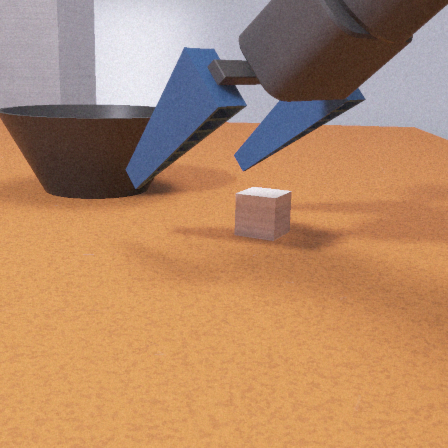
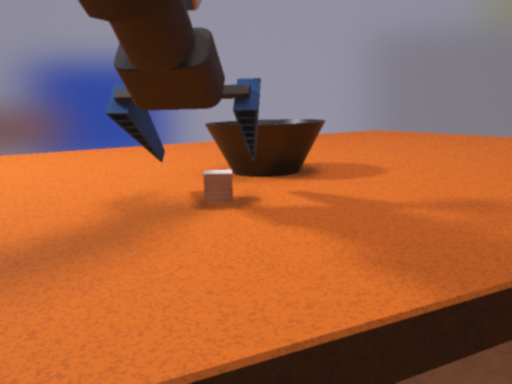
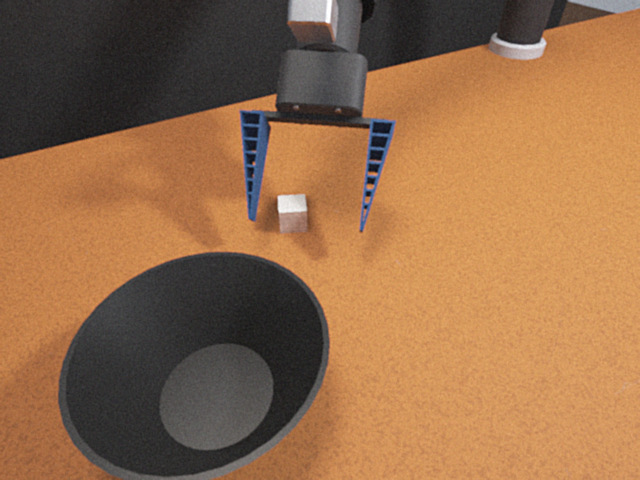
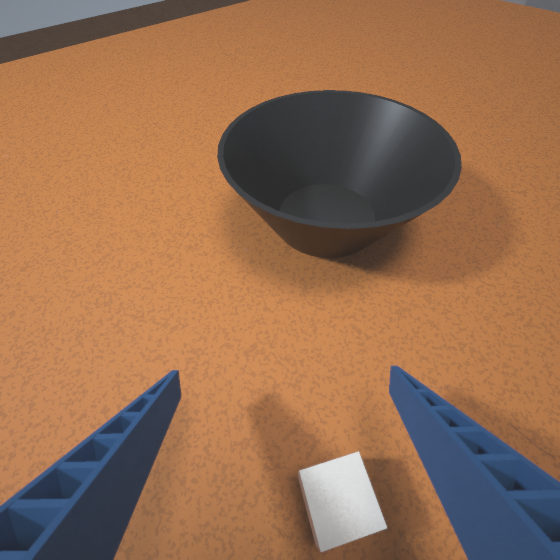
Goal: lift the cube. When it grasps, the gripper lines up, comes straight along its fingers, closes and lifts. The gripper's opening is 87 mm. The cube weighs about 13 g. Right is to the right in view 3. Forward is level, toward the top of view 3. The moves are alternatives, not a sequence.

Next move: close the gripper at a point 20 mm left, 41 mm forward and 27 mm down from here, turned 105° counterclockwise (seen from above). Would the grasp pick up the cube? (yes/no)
yes

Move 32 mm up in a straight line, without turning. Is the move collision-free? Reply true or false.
true

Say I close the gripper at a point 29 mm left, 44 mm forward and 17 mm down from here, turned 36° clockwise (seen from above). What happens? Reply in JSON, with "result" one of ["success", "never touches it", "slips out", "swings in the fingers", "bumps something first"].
{"result": "success"}

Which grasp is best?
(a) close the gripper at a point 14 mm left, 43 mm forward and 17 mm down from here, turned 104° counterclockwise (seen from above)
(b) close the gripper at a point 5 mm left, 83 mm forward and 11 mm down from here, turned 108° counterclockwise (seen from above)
(a)

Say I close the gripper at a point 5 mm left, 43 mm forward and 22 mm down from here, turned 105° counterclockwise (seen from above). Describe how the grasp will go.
It's held firmly, and lifts cleanly.

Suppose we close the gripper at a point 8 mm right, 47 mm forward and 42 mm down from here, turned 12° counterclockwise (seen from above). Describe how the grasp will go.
A finger hits the table on the way in.

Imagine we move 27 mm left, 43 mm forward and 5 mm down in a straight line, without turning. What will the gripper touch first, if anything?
Nothing

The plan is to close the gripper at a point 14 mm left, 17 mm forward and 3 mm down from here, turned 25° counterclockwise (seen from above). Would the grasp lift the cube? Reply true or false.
false

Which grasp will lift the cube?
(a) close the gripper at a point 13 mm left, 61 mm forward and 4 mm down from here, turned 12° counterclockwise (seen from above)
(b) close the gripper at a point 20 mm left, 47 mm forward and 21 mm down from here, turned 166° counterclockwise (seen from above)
(b)

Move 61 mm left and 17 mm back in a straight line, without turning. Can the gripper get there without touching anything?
Yes
